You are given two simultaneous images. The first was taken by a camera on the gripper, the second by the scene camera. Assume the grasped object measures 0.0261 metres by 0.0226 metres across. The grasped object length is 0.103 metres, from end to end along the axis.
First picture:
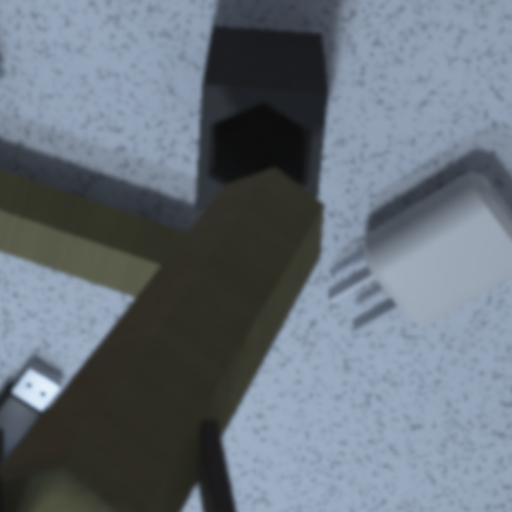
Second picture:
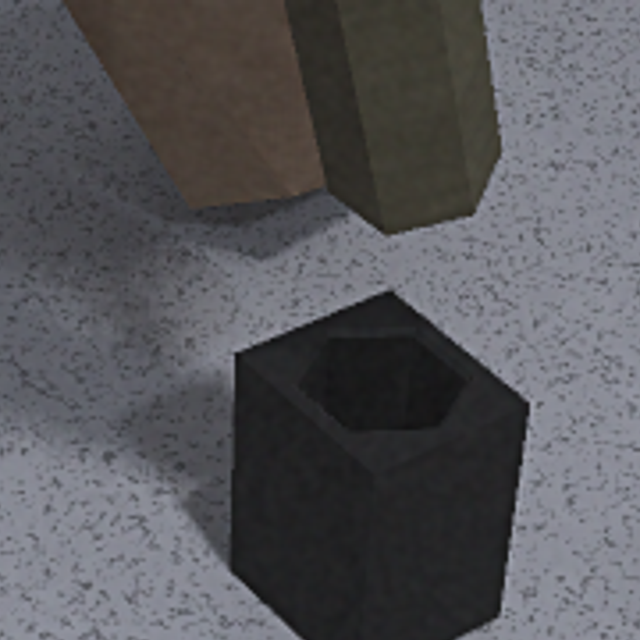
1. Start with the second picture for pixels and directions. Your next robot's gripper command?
Tilt the grasped object's back end 12.0 degrees right and 11.5 degrees to the far side, pivoting on its tip. Shift the grasped object 2.4 mm left and 2.8 mm to the near side. Then push it straight in.
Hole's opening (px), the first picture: (259, 153)
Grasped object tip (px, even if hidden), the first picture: (274, 218)
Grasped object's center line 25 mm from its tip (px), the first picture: (238, 272)
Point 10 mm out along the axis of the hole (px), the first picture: (259, 171)
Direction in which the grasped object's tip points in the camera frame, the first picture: [0.39, -0.32, 0.86]
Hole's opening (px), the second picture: (382, 378)
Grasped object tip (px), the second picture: (416, 177)
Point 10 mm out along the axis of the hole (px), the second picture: (387, 325)
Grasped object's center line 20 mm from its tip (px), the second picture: (396, 69)
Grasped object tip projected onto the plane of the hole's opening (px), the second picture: (399, 368)
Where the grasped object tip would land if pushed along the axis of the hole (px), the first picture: (274, 152)

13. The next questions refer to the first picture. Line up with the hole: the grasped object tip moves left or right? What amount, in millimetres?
3.7 mm left

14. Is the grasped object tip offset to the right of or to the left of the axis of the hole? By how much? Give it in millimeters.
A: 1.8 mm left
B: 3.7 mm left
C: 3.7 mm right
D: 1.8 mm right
C
